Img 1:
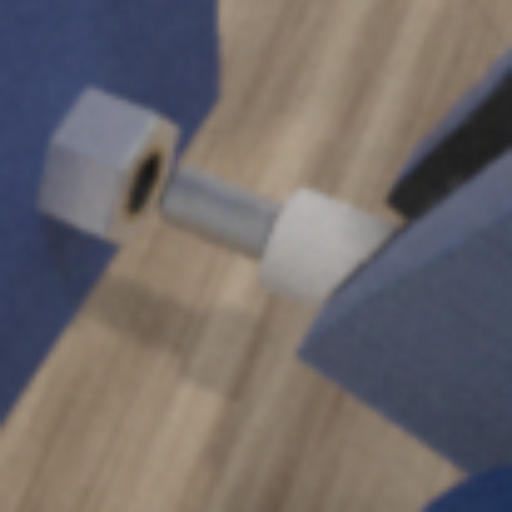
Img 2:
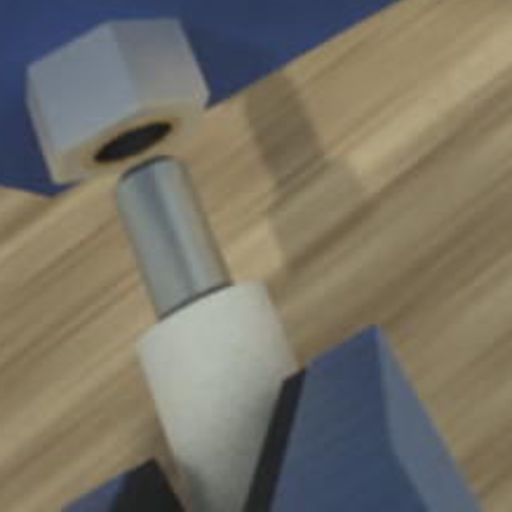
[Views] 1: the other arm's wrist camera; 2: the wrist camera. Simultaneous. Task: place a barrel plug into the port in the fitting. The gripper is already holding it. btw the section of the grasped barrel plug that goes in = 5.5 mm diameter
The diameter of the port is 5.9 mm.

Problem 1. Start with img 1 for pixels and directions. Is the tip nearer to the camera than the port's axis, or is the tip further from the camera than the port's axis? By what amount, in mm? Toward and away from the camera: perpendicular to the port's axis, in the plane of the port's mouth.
Further, 0.1 mm
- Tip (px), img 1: [168, 190]
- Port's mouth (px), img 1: [144, 182]
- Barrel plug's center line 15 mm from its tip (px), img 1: [327, 256]
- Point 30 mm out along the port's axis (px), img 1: [469, 317]
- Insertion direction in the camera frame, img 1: [-0.88, -0.34, 0.33]
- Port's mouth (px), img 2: [133, 142]
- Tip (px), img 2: [145, 168]
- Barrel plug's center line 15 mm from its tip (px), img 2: [222, 372]
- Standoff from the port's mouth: 2.2 mm
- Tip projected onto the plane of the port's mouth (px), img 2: [135, 141]
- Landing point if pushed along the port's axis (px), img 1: [145, 180]
